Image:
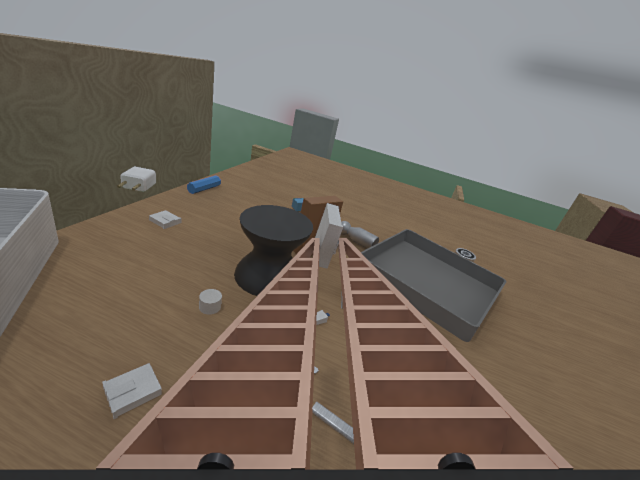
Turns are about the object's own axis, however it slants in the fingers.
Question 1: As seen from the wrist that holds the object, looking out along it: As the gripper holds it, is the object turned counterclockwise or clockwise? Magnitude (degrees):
18° clockwise

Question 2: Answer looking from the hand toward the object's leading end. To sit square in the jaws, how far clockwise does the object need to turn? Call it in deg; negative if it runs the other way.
-18

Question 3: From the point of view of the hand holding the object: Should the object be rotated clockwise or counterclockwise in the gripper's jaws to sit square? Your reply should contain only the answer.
counterclockwise

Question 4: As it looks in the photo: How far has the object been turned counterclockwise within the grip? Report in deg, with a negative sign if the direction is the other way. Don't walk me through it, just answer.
-18
